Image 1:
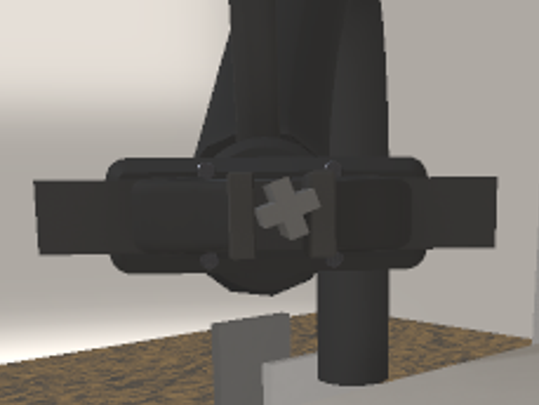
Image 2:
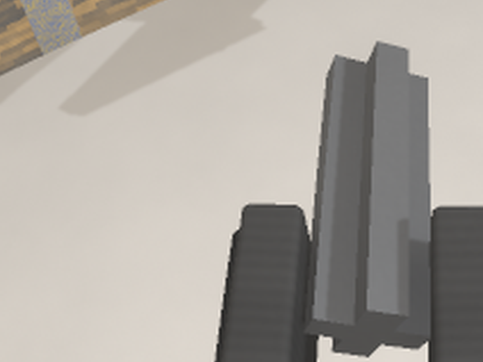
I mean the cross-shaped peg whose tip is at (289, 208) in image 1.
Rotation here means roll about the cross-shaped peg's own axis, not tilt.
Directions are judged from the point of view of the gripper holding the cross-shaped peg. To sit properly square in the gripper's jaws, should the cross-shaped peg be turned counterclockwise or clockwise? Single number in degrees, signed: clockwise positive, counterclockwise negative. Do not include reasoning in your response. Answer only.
-20
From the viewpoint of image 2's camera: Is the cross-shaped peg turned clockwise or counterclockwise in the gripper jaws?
clockwise
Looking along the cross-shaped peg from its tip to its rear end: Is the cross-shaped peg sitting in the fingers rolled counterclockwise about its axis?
yes
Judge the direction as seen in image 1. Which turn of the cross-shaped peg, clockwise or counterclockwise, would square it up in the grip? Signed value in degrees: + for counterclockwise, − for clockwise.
-20
